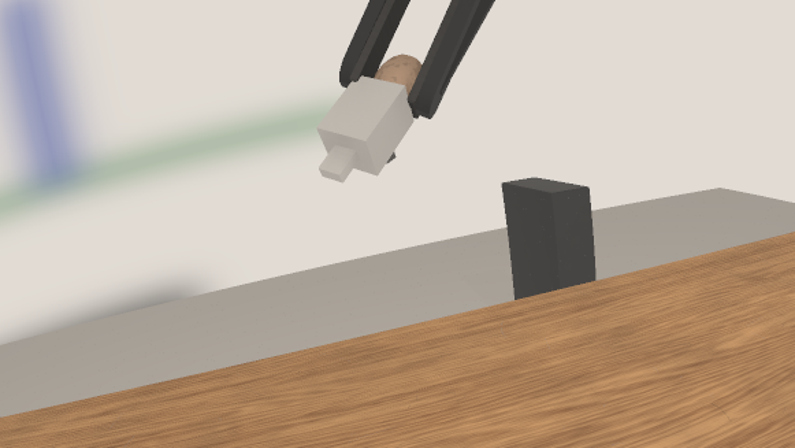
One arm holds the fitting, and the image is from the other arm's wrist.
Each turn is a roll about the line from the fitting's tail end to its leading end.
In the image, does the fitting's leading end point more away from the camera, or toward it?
toward
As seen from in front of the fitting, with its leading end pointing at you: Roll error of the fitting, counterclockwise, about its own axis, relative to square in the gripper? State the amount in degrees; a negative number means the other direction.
16
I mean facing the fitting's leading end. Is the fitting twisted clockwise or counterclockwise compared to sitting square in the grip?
counterclockwise
